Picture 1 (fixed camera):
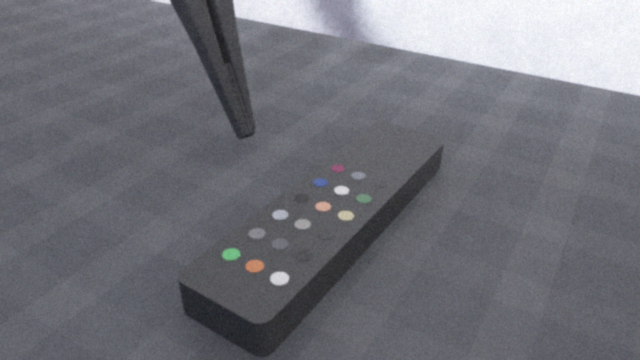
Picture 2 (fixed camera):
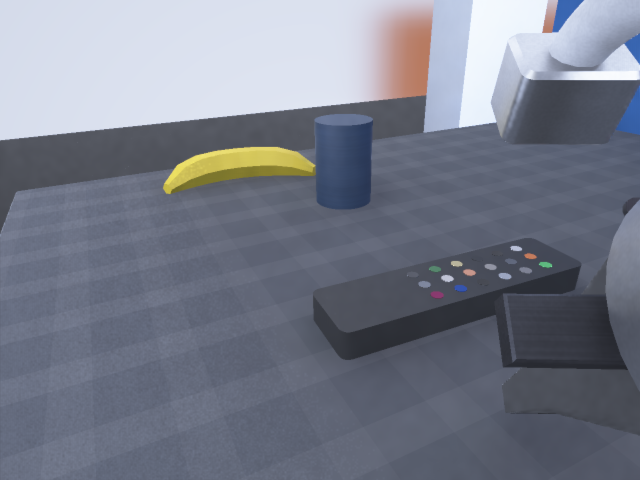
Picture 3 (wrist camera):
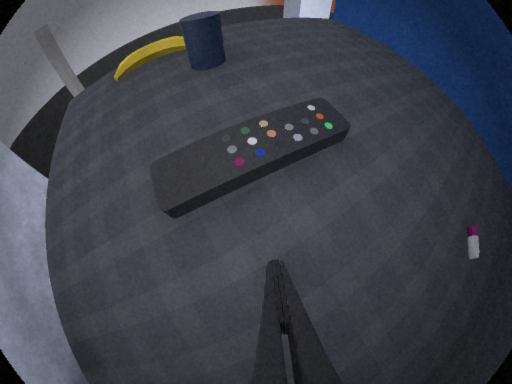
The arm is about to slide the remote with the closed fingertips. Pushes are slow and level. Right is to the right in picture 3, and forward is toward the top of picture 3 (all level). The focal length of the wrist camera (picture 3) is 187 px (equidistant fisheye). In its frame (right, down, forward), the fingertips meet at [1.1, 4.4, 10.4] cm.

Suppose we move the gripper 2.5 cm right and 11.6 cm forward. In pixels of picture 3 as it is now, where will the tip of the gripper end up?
[297, 120]

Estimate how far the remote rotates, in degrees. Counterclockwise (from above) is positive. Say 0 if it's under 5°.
21
